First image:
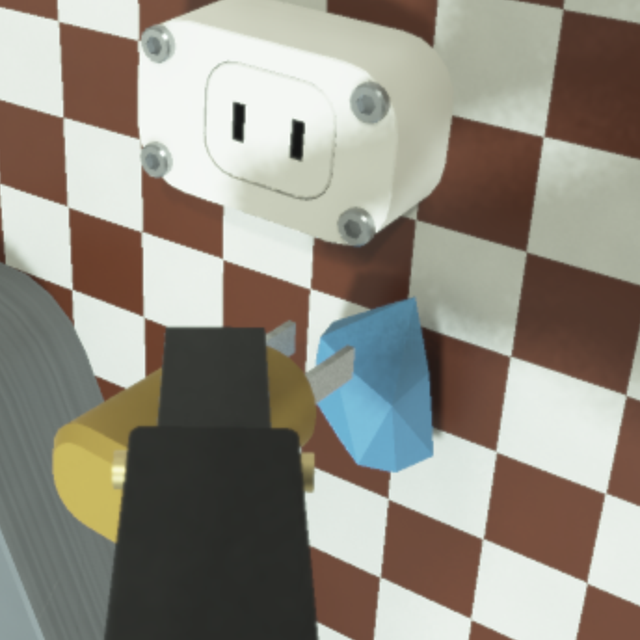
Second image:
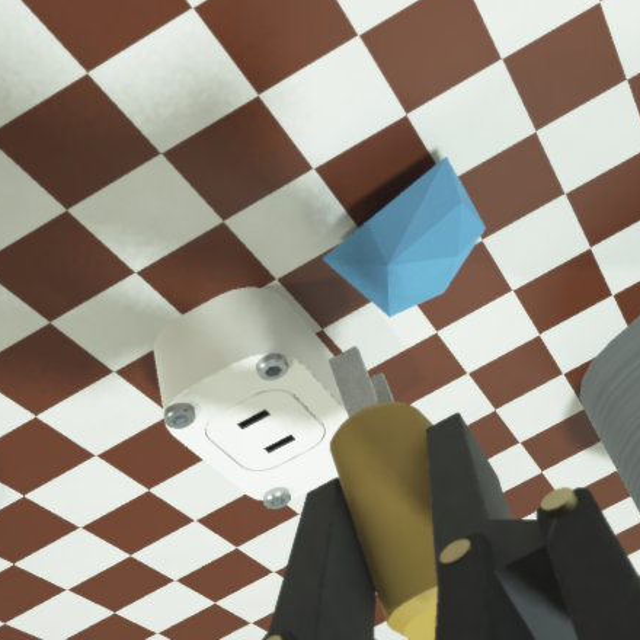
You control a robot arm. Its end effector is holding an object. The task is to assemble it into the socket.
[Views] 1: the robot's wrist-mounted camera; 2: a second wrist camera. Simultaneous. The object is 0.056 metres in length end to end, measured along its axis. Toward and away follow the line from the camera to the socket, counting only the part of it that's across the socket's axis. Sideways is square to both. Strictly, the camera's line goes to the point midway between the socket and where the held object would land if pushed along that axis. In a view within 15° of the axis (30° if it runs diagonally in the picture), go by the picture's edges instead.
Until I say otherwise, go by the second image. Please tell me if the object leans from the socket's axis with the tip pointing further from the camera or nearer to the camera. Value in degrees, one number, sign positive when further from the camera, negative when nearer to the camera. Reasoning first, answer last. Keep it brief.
Tip at (356, 366)
30 mm back along its center line: (403, 492)
If it were straight, that would be at (398, 487)
The difference has a component of 6.8 px further from the camera
At about 2.86 px/mm, that's 6.8 / 2.86 = 2.4 mm
Its rear end leans asin(2.4 / 30) = 5° that way, so its tip points nearer to the camera
Answer: -5

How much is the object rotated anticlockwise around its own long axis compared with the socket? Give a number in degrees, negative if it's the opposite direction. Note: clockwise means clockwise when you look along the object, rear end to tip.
2

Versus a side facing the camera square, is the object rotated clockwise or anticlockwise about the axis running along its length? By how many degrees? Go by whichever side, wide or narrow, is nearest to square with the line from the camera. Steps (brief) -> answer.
Across its tip, its midline runs from (343, 373) to (369, 359)
Square to the camera, that would run from (342, 372) to (370, 361)
So it's rolled about 14° anticlockwise
Answer: anticlockwise, 14 degrees

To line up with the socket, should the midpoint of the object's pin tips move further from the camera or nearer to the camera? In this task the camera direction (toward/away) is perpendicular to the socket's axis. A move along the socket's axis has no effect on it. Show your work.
The second image: tip at (356, 366), socket at (267, 432)
The first image: tip at (321, 348), socket at (267, 131)
Let g be the gap along the axis, d the offset away from the second image's camera, and s the offset to the right in the second image
s ≈ 22.5 mm
In the second image it looks -8.1 mm out along the axis: 0.8 g + 0.59 d - 0.04 s = -8.1
In the first image it looks 38.2 mm across the axis (down is positive): -0.82 d + 0.57 s = 38.2
Solving: g = 13.8 mm, d = -30.9 mm
Answer: further

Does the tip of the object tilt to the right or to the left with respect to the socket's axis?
left

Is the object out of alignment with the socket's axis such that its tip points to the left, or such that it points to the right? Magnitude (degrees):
left, 2 degrees

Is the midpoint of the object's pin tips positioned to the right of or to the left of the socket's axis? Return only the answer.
right

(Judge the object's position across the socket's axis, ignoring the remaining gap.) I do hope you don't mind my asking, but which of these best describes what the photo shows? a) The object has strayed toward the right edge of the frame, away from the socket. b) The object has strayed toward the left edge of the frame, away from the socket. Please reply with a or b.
a
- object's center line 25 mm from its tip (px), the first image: (231, 407)
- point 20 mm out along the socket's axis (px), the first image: (202, 166)
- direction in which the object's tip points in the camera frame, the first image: [0.66, -0.37, 0.65]
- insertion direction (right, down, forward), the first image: [0.59, -0.40, 0.70]
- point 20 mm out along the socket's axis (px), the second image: (284, 503)
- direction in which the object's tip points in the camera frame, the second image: [-0.32, -0.73, 0.60]
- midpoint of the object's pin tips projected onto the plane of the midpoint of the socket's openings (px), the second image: (340, 319)
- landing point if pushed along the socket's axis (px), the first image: (360, 317)
